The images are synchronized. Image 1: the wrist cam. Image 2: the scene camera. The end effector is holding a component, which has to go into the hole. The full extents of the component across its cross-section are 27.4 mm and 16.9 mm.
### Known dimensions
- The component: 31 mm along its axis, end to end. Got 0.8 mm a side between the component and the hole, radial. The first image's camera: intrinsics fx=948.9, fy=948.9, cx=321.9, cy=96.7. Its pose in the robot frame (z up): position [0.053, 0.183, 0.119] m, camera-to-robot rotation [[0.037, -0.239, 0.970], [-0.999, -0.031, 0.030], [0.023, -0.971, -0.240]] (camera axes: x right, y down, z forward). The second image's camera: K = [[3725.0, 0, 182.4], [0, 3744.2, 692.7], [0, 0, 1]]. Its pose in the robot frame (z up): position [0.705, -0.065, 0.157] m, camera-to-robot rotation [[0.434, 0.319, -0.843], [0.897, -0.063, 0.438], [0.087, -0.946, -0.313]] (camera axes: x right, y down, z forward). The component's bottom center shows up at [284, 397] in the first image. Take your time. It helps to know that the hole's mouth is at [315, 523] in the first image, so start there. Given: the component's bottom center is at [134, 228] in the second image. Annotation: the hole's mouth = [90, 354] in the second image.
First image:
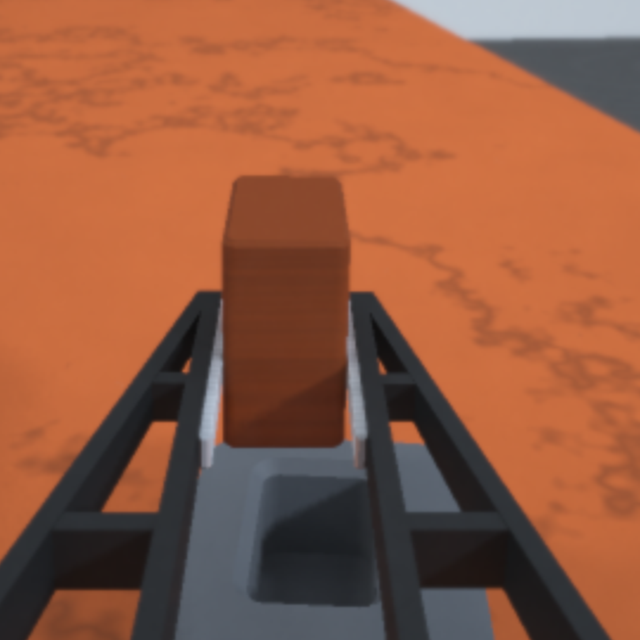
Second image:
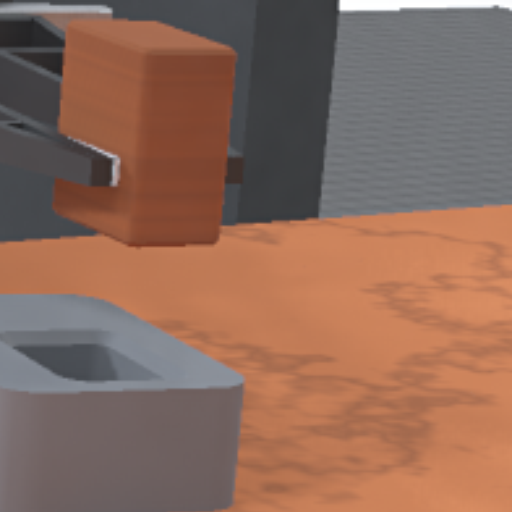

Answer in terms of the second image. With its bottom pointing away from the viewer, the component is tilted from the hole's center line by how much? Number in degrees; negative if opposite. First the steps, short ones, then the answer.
If it were straight, the component would be seen about 79° from end-on
It's seen about 79° from end-on
Its rear end leans 79 - 79 = 0°
Answer: 0
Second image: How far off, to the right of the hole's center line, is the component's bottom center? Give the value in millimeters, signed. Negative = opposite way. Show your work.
Bottom at [134, 228], hole at [90, 354]
Gap along the axis ≈ 20.7 mm
Pushed straight in, it lands at [123, 356]
Its miss has a component of 33.3 px to the right
Scale that way ≈ 6.24 px/mm
Offset = 33.3 / 6.24 = 5.3 mm
Answer: 5.3
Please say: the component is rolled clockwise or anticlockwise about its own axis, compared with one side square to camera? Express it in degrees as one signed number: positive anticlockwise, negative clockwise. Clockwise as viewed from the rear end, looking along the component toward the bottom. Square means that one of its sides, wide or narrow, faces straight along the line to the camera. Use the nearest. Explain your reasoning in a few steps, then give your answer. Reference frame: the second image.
Across its bottom, its midline runs from [92, 229] to [176, 227]
Square to the camera, that would run from [86, 224] to [182, 232]
So it's rolled about 30° anticlockwise
Answer: 30
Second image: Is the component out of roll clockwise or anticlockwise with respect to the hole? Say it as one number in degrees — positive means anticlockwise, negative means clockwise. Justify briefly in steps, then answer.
Across its bottom, its midline runs from [92, 229] to [176, 227]
Matched to the hole, that would run from [90, 229] to [177, 228]
So it's rolled about 4° anticlockwise
Answer: 4
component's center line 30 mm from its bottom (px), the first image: [287, 209]
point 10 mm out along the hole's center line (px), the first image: [316, 466]
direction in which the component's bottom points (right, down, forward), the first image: [-0.02, 0.97, 0.24]
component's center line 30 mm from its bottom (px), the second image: [150, 38]
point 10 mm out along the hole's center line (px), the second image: [95, 293]
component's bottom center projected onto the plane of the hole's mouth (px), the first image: [282, 515]
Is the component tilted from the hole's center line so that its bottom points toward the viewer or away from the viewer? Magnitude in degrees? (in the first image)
0°
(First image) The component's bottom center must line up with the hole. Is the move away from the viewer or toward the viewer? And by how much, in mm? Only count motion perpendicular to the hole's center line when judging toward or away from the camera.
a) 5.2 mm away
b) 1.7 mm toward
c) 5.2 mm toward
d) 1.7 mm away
b
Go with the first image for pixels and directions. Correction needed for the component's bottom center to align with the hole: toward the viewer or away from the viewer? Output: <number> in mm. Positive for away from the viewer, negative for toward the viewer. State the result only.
-1.7
